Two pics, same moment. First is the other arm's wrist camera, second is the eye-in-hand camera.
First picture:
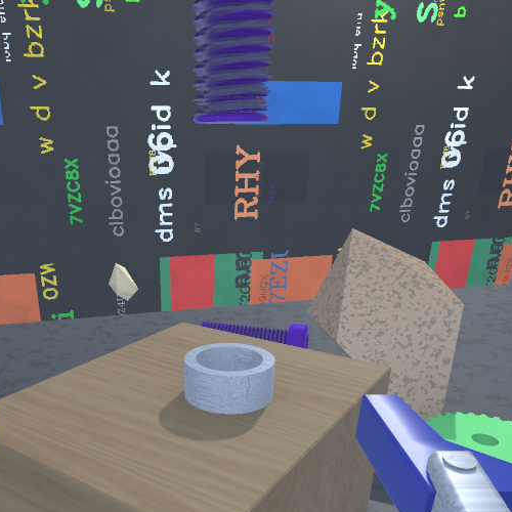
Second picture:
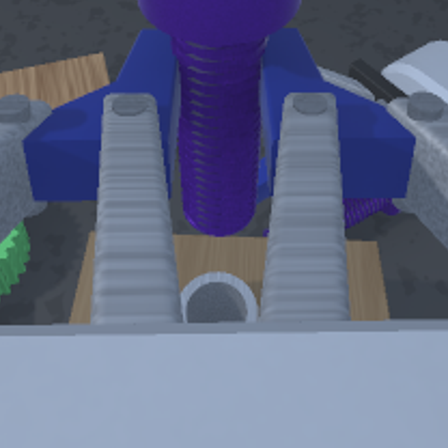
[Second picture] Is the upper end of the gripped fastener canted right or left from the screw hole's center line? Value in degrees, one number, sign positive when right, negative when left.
0
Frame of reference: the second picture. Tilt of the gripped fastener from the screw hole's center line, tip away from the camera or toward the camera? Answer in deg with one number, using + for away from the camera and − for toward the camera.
0
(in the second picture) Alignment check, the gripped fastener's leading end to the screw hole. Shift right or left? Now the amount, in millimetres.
left, 1.0 mm
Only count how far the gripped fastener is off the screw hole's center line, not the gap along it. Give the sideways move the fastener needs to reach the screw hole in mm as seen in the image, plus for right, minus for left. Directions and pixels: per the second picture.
-1.0 mm
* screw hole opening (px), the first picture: (229, 358)
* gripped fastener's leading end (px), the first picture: (231, 122)
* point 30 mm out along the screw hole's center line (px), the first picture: (232, 232)
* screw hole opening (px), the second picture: (216, 311)
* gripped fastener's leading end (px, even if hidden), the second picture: (219, 204)
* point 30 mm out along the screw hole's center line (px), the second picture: (215, 255)
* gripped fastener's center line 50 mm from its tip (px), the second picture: (219, 26)
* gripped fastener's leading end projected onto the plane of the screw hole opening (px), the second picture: (220, 313)
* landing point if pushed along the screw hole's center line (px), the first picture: (225, 359)
